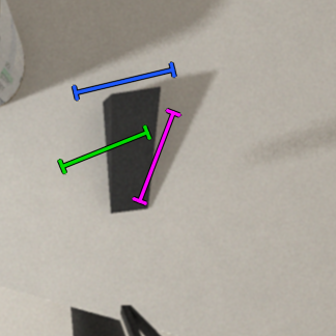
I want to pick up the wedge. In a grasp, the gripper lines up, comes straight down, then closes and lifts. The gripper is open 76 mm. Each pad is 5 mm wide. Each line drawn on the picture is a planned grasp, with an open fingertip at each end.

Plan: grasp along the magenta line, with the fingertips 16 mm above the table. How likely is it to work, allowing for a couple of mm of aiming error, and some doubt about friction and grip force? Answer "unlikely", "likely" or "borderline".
unlikely
